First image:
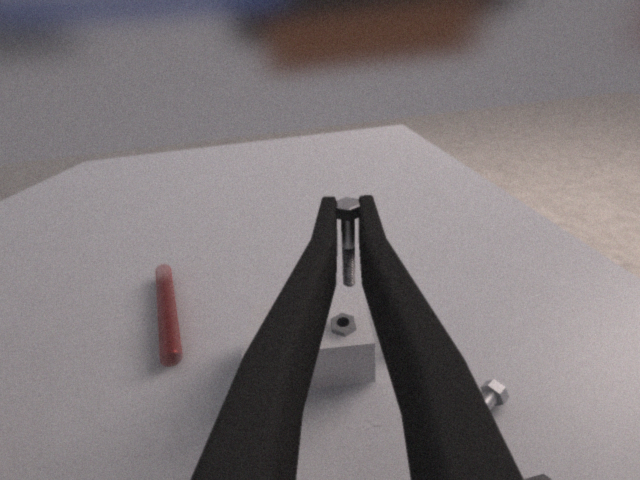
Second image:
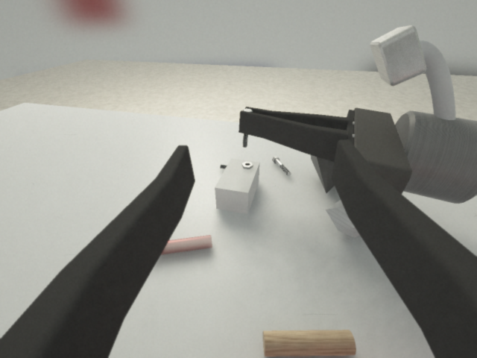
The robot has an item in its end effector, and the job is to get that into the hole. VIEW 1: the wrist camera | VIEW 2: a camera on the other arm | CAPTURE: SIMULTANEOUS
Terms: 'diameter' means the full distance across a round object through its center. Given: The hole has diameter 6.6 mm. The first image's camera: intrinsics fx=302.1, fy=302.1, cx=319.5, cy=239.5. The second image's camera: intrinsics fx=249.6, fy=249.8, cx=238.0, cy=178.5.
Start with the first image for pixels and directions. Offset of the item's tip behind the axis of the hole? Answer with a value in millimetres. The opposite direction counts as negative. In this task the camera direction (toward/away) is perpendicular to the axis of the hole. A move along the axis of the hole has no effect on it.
5.0

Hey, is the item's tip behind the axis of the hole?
Yes

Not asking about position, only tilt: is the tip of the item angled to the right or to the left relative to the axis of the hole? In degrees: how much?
Left, 1.9 deg

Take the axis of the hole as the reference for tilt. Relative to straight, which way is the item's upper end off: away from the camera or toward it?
Its upper end is off toward the camera.
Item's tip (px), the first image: [349, 283]
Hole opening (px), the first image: [343, 322]
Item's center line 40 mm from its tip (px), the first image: [347, 209]
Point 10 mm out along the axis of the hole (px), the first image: [341, 307]
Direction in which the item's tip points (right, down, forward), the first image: [0.07, 0.82, 0.57]
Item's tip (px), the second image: [244, 146]
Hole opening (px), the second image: [247, 164]
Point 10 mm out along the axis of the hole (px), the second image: [247, 156]
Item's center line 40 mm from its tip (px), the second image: [247, 112]
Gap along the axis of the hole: 20.5 mm
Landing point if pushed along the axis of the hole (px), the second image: [244, 161]
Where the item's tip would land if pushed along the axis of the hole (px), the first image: [351, 314]

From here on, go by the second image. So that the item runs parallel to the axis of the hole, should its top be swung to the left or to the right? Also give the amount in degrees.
Left, 3.8 deg
